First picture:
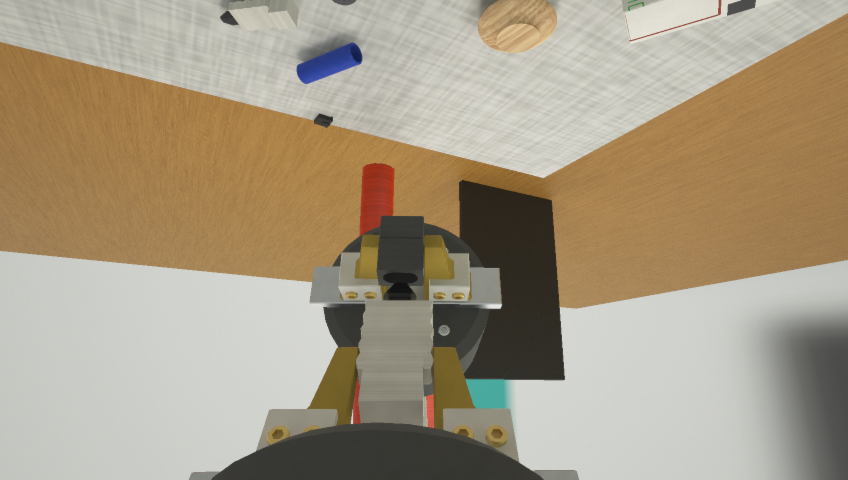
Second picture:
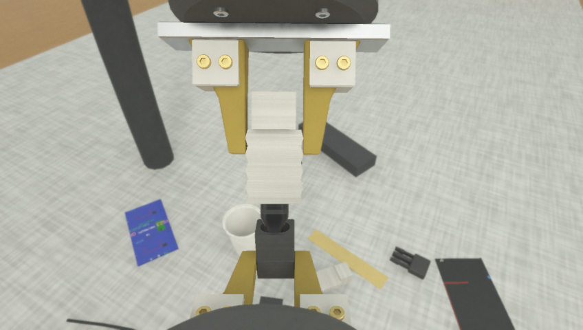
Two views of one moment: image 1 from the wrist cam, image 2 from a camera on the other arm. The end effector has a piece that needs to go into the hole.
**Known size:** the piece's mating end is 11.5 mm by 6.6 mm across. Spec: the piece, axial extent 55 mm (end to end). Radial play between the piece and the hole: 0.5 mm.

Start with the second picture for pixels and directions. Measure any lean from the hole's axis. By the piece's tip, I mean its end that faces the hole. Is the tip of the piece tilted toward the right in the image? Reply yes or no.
no
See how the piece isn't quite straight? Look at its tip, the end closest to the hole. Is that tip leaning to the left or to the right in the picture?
Left
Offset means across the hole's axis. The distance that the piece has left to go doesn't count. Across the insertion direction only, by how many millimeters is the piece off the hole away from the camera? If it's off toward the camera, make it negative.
-4 mm
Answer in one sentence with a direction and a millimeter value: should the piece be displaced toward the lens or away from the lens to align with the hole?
It should be displaced 4 mm away from the lens.
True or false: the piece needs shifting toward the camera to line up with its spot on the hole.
False
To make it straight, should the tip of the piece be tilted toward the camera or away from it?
The tip should be tilted 21° away from the camera.
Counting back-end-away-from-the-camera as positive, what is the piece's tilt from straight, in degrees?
21 degrees
